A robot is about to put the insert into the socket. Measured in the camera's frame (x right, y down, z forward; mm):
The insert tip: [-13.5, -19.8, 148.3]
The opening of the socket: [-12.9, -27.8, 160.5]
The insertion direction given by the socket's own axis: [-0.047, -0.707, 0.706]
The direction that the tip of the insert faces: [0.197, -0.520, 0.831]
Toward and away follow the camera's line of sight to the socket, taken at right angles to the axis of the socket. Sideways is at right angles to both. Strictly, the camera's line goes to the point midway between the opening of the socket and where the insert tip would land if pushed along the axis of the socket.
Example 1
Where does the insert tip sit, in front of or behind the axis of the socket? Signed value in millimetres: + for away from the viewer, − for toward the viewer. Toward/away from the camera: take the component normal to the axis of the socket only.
-2.8
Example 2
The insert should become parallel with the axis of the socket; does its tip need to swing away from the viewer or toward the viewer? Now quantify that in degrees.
toward, 12 degrees
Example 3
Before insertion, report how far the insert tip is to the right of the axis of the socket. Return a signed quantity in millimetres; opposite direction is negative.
-1.6
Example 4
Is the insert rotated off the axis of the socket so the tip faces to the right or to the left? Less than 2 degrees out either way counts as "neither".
right
